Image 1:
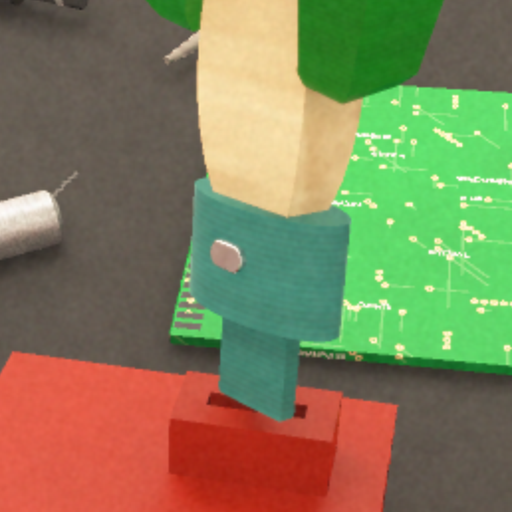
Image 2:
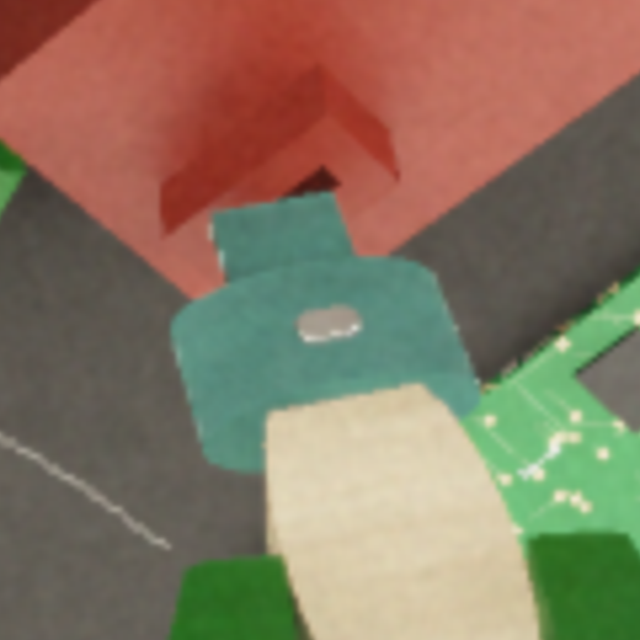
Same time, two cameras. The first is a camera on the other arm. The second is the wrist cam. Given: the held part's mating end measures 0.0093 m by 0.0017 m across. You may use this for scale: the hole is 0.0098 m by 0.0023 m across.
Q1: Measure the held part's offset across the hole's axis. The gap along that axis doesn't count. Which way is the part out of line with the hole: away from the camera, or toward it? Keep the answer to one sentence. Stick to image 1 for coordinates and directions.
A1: It is out of line toward the camera.
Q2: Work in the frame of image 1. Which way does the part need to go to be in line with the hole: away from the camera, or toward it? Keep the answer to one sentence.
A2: It needs to go away from the camera.
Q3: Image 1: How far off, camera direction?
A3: 1.3 mm too close to the camera.
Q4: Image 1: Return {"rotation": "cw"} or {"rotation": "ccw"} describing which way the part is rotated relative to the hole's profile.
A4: {"rotation": "cw"}
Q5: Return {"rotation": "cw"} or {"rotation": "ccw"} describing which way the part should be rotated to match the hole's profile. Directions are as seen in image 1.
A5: {"rotation": "ccw"}
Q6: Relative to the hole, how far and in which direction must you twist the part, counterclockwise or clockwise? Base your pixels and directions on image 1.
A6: Twist it 40° counterclockwise.
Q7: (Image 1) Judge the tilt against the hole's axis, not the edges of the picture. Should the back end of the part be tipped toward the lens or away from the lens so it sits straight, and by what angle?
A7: Toward the lens, 13°
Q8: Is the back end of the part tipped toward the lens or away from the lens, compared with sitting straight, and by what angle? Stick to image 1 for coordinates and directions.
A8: Away from the lens, 13°
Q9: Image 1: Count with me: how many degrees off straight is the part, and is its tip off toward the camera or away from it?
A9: 13 degrees, toward the camera.
